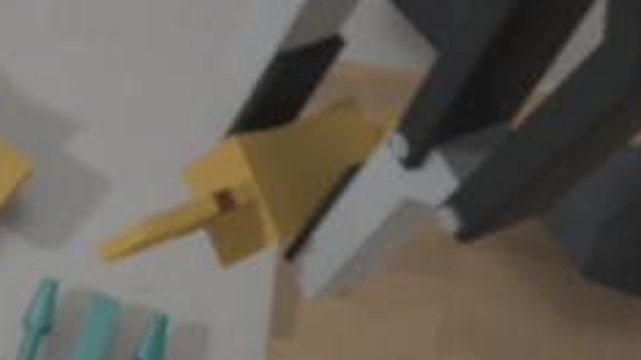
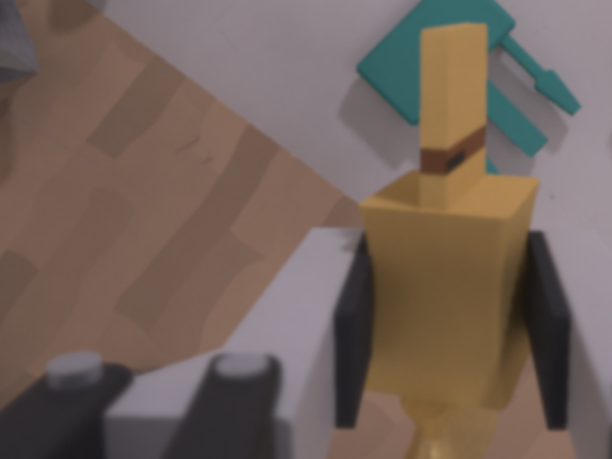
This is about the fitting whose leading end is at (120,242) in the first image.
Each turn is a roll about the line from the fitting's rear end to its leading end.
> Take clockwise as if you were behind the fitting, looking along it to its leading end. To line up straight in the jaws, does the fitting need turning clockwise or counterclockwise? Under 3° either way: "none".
Clockwise

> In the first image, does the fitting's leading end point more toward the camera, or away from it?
Toward

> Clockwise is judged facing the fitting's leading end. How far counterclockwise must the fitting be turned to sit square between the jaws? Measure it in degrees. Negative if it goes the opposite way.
16

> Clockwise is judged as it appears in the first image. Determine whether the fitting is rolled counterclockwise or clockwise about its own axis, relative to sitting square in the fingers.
Clockwise

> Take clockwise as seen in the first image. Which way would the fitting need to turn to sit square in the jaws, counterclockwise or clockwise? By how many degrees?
Counterclockwise, 16°
